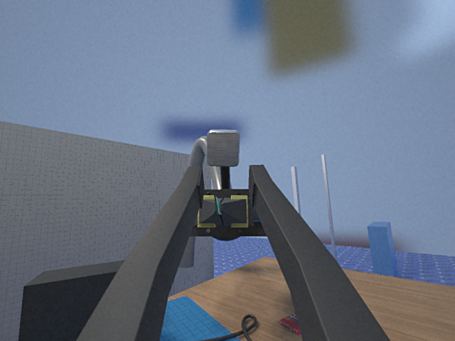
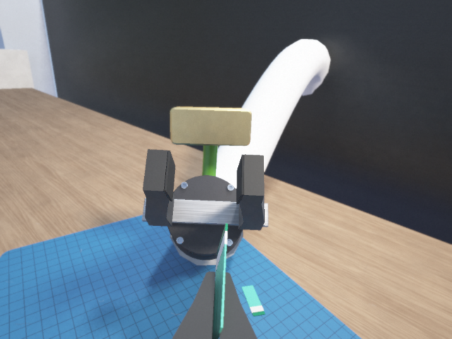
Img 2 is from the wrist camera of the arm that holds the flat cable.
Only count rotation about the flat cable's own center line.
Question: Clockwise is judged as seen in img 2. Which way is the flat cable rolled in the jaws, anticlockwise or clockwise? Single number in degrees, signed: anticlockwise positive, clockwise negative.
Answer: -11.4
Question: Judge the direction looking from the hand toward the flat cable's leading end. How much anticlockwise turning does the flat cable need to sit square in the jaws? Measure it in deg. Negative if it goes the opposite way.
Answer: +11.4
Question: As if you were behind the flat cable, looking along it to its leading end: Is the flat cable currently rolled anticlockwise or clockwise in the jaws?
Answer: Clockwise
